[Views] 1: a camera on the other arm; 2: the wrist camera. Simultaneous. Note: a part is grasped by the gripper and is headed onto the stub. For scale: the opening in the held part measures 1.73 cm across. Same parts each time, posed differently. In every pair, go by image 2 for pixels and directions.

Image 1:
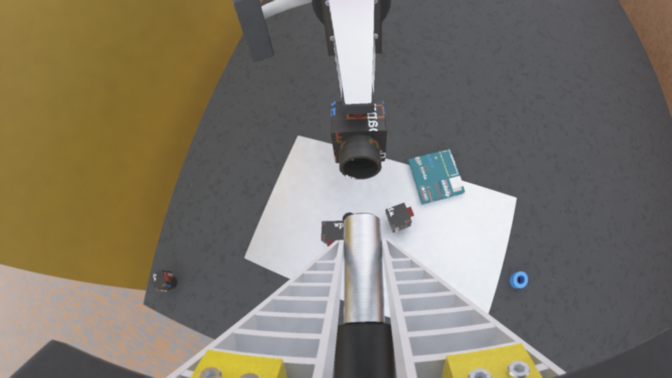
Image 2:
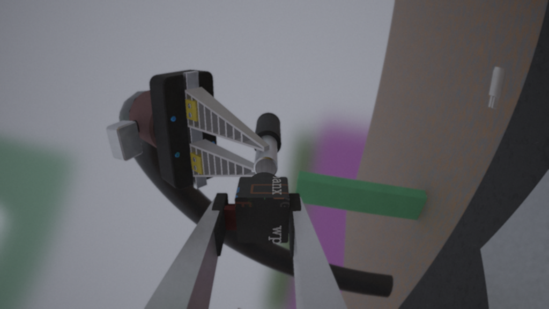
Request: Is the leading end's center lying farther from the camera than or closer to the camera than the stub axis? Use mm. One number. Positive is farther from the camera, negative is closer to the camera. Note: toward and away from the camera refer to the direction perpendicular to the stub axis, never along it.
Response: 0
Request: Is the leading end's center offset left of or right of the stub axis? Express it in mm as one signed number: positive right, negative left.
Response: 0
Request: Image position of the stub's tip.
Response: [265, 168]
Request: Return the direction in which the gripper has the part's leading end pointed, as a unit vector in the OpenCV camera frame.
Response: [0.00, -0.38, 0.93]

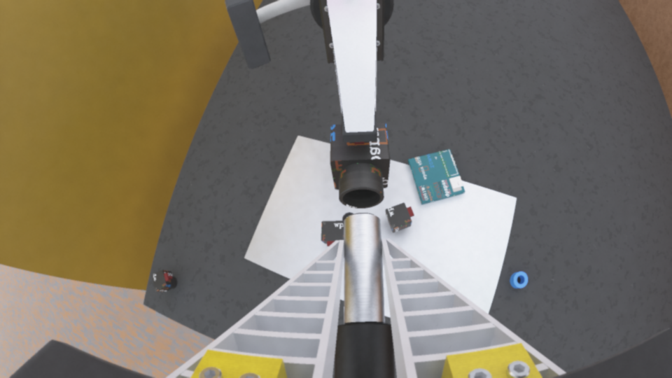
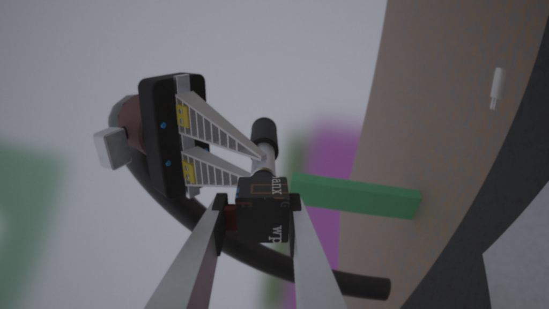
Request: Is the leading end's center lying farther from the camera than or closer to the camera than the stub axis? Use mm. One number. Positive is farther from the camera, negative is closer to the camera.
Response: 0
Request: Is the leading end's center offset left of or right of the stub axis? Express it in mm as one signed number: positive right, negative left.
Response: 0
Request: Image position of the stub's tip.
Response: [263, 179]
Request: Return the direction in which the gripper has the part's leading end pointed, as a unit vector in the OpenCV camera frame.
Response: [-0.03, -0.38, 0.92]

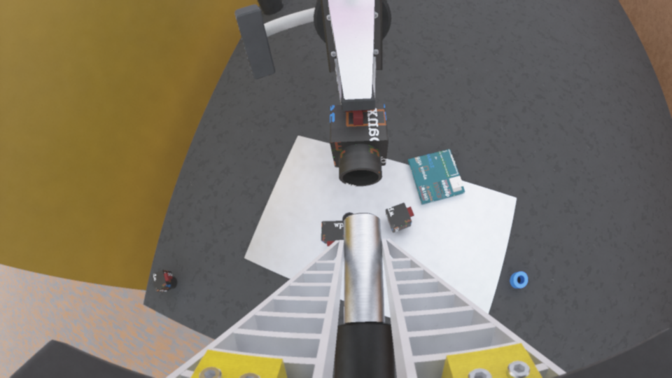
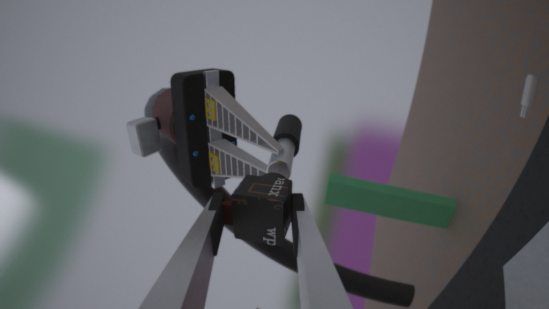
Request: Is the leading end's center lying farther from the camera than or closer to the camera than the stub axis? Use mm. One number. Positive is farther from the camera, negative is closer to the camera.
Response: 0
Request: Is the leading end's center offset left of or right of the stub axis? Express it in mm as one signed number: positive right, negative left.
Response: 0
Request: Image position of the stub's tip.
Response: [278, 172]
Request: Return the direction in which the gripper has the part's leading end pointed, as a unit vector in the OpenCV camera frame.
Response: [0.25, -0.37, 0.90]
